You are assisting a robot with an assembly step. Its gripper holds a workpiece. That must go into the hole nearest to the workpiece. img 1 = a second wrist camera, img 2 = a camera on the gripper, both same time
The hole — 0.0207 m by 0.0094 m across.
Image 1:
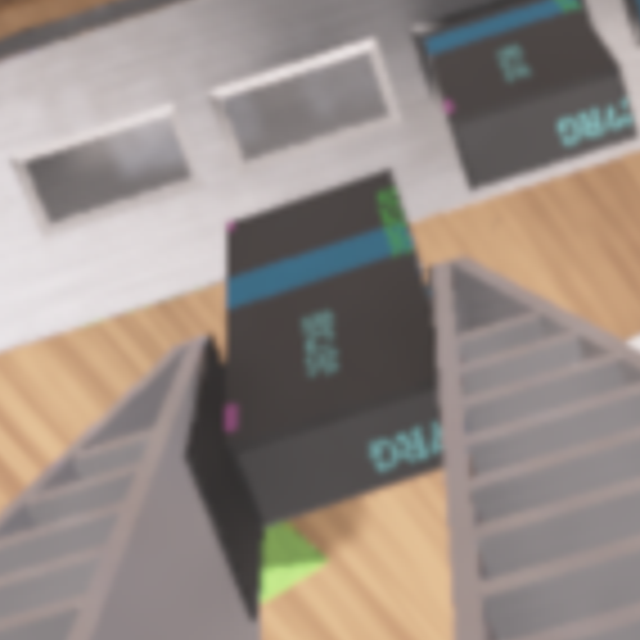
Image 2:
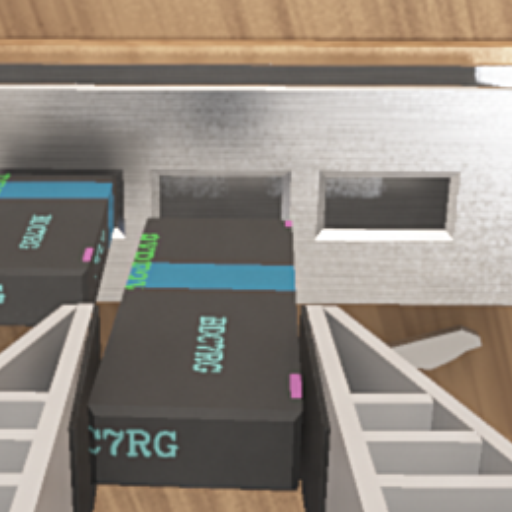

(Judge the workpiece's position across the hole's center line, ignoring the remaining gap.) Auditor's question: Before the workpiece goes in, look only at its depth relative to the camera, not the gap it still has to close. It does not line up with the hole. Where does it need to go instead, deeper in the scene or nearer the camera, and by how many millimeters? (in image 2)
Deeper in the scene, 5.0 mm
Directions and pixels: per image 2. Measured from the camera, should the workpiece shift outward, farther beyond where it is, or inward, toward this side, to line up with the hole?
Outward
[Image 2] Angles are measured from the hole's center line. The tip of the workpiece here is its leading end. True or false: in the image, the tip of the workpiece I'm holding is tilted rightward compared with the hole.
True
